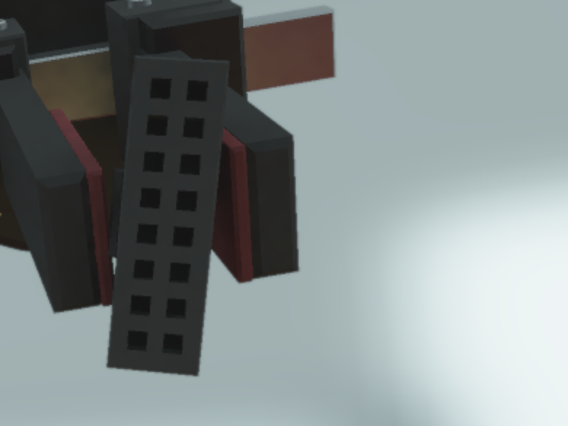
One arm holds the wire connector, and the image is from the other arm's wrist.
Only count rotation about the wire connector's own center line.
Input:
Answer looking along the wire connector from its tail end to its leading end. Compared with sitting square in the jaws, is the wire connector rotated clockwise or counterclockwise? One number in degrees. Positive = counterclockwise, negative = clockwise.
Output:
+14
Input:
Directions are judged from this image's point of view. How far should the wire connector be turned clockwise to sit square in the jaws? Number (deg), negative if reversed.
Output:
-14
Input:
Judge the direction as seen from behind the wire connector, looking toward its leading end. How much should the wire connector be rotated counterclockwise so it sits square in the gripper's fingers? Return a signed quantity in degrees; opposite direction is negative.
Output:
-14
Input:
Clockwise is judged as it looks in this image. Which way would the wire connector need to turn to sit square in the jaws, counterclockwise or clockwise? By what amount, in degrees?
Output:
Counterclockwise, 14°
